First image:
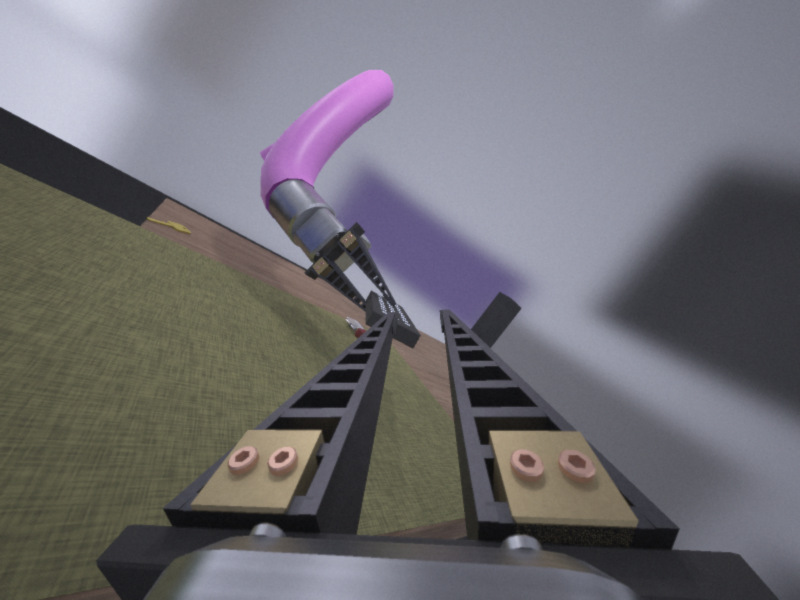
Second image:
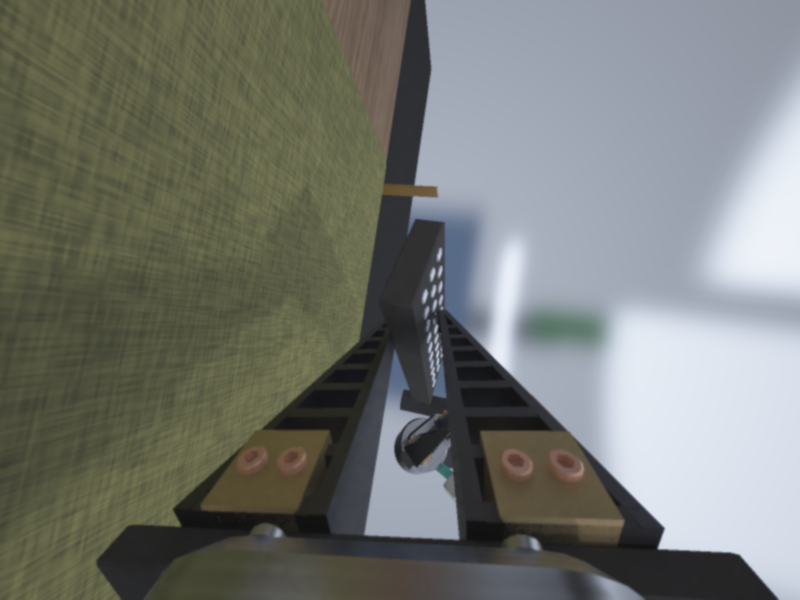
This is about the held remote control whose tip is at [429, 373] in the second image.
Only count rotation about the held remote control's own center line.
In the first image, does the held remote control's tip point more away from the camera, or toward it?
toward
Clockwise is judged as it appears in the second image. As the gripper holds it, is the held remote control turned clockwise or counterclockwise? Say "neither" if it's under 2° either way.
clockwise
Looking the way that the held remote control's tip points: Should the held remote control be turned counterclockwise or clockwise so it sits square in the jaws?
counterclockwise
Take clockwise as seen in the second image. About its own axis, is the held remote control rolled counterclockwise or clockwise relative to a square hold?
clockwise
